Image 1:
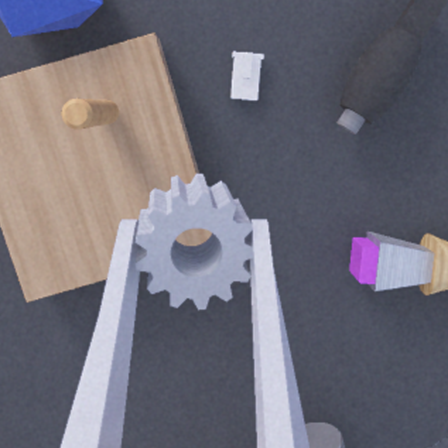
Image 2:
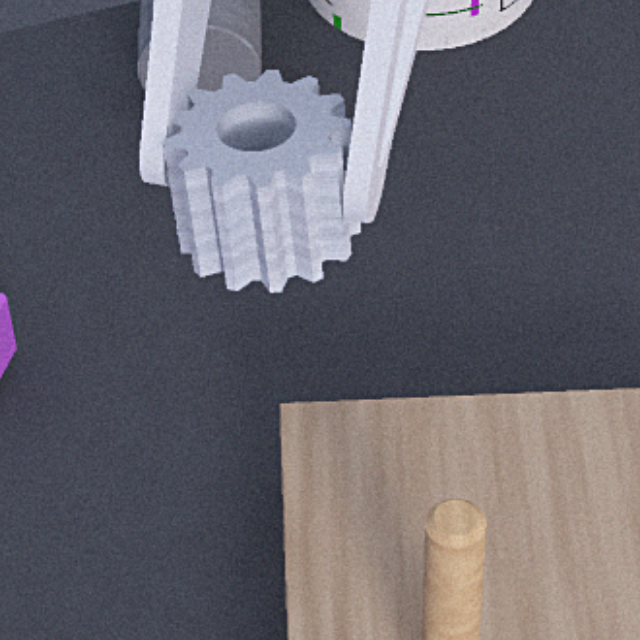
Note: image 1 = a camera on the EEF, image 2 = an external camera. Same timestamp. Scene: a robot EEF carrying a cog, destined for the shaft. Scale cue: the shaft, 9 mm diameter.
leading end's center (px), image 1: x=191, y=224
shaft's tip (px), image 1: x=76, y=114
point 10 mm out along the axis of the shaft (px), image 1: x=66, y=114
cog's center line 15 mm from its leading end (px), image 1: x=195, y=245
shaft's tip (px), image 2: x=455, y=517
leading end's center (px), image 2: x=270, y=232
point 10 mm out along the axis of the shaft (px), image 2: x=457, y=475
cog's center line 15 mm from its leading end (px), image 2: x=259, y=150
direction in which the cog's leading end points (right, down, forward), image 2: [0.06, 0.69, 0.72]
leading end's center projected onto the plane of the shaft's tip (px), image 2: x=276, y=339
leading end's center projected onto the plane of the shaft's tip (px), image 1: x=194, y=206

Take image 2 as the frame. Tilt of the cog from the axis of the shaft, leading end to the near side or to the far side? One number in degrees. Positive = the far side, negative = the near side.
-6

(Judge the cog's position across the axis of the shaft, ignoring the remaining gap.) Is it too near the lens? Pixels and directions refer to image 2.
No

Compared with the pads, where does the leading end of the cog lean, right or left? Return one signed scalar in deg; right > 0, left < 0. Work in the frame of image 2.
6

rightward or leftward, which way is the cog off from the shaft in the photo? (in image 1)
rightward

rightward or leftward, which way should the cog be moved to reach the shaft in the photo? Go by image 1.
leftward
